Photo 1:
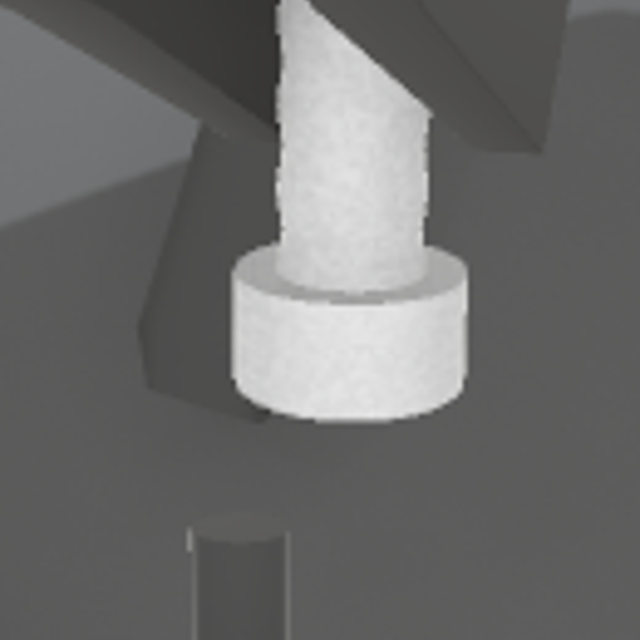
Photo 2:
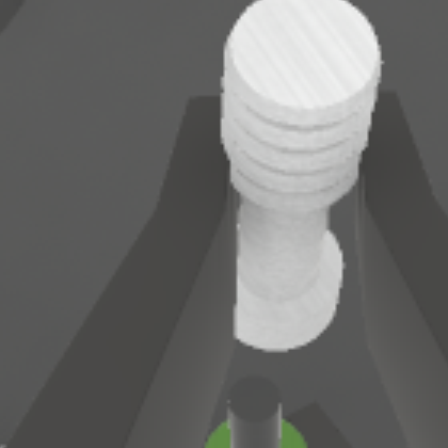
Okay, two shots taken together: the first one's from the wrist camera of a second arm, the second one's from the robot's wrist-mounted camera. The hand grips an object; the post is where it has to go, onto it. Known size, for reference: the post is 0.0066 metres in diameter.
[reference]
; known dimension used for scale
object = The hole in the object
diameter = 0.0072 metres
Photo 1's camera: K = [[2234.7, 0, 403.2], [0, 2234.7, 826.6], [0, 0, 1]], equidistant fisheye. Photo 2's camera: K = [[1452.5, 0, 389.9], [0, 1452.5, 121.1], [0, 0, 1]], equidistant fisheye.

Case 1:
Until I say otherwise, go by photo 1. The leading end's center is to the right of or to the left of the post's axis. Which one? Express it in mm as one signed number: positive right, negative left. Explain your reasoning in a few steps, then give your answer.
Leading end at [349, 382], post at [240, 527]
Gap along the axis ≈ 7.9 mm
Pushed straight on, it lands at [347, 493]
Its miss has a component of 106.8 px right
Scale that way ≈ 14.77 px/mm
Offset = 106.8 / 14.77 = 7.2 mm
=> 7.2
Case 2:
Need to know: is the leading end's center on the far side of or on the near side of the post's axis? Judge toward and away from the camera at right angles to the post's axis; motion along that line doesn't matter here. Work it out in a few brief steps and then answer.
Photo 1: leading end at [349, 382], post at [240, 527]
Photo 2: leading end at [274, 293], post at [254, 398]
Let g be the gap along the axis, d the offset away from photo 1's camera, and s the offset to the right in photo 1
s ≈ 7.2 mm
In photo 1 it looks 9.9 mm out along the axis: 0.95 g + 0.3 d - 0.01 s = 9.9
In photo 2 it looks 12.9 mm out along the axis: 0.46 g + 0.79 d + 0.41 s = 12.9
Solving: g = 8.0 mm, d = 7.9 mm
=> far side
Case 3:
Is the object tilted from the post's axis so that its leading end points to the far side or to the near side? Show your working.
If it were straight, the object would be seen about 76° from end-on
It's seen about 70° from end-on
Its back end leans 76 - 70 = 6° to the near side, so its leading end points to the far side
=> far side
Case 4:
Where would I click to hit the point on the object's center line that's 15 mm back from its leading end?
[353, 171]
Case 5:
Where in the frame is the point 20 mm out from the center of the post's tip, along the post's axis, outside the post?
[240, 228]
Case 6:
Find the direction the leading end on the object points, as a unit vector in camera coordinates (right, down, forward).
[-0.02, 0.85, 0.52]
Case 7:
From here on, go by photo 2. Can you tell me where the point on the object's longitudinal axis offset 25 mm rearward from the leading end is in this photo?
[286, 192]
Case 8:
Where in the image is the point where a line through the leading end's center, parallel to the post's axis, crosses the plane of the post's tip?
[274, 326]
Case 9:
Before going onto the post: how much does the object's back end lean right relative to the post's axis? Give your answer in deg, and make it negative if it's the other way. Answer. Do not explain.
3
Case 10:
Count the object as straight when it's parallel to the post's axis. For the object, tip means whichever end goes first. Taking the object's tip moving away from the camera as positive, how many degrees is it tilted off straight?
6°
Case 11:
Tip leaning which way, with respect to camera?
Away from the camera.
